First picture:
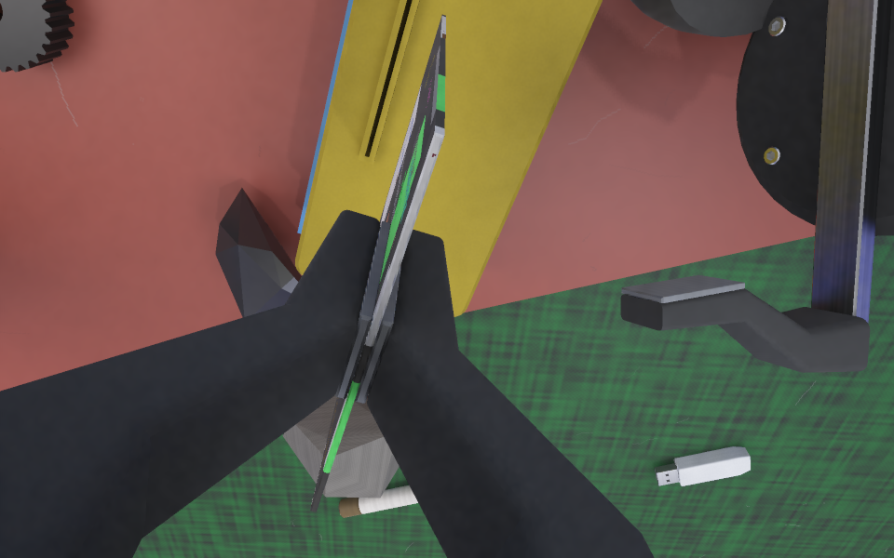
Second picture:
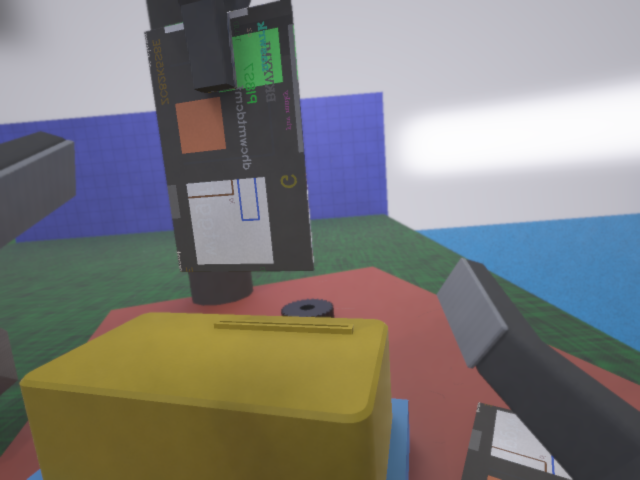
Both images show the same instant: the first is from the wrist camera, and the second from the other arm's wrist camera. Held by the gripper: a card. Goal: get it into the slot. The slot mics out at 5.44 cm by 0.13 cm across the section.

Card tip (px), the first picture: [408, 131]
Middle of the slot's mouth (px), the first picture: [392, 64]
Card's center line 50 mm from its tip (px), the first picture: [390, 221]
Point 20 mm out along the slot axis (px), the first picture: [385, 80]
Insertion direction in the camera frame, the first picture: [0.00, -0.53, 0.85]
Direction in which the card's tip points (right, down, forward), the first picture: [0.00, -0.53, 0.85]
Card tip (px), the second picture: [243, 271]
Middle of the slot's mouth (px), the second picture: [280, 323]
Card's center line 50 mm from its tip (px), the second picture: [226, 130]
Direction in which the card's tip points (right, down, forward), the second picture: [0.08, 0.98, 0.17]
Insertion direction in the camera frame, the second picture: [0.08, 0.98, 0.17]
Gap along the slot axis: 23.9 mm
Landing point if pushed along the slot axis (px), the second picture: [250, 332]
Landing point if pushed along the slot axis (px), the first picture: [413, 105]
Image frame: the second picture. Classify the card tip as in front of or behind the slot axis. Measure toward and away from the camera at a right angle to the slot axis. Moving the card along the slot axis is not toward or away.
In front
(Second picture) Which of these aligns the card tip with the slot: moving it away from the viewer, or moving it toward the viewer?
Away
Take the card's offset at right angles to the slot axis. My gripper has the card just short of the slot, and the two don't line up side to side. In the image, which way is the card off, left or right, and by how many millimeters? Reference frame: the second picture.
Left, 11.6 mm
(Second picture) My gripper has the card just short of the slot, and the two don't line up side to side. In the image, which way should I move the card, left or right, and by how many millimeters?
Right, 11.6 mm
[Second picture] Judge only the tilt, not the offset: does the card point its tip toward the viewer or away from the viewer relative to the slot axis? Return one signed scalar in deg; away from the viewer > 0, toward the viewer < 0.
0
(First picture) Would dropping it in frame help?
No
